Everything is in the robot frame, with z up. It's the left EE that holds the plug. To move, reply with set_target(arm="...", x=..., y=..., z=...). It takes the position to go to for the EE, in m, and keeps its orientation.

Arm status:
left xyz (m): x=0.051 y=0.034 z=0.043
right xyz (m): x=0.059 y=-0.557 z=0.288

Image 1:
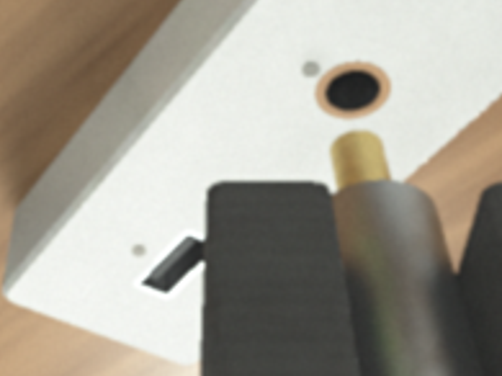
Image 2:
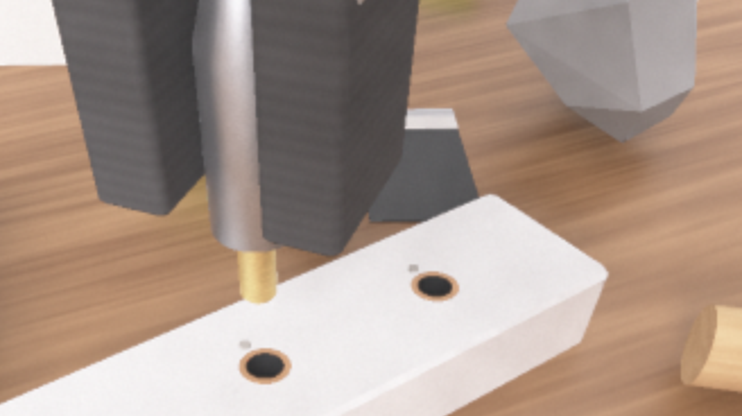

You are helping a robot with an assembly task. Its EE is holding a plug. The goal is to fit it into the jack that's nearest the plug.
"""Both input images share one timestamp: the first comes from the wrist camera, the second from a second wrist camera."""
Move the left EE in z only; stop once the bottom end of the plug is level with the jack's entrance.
set_target(arm="left", x=0.051, y=0.034, z=0.032)
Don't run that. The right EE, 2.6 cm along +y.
set_target(arm="right", x=0.059, y=-0.531, z=0.288)
